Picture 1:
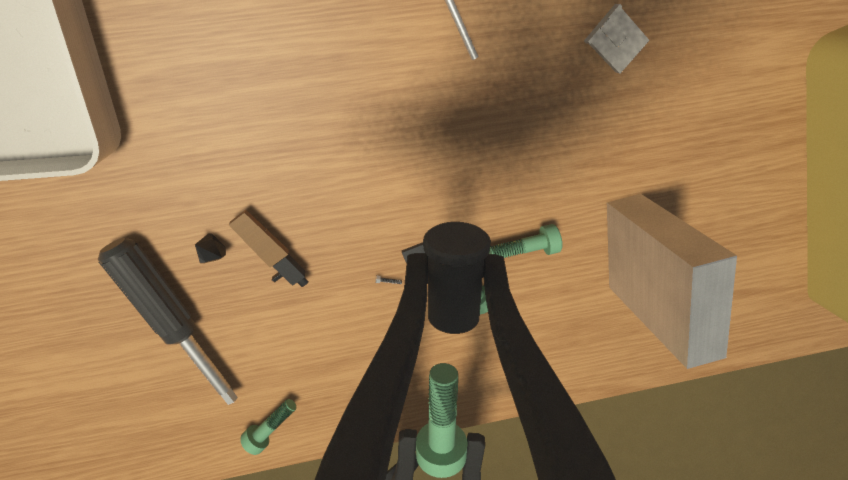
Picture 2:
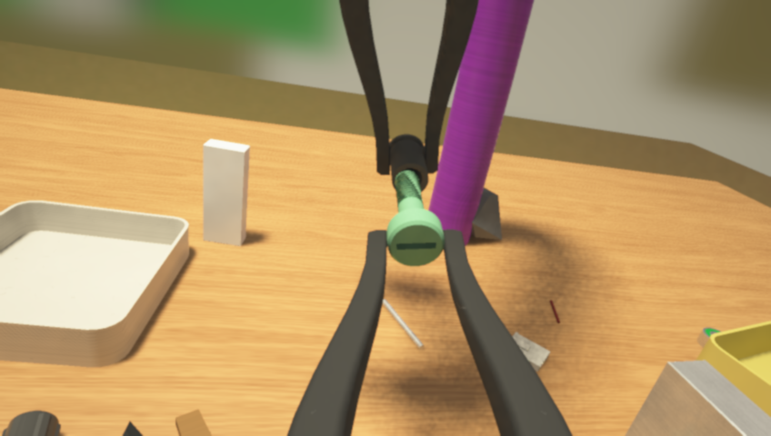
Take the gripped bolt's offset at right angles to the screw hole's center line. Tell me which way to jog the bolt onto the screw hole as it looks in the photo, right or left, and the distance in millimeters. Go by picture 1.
Right, 2.5 millimeters
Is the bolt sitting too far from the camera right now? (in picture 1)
No
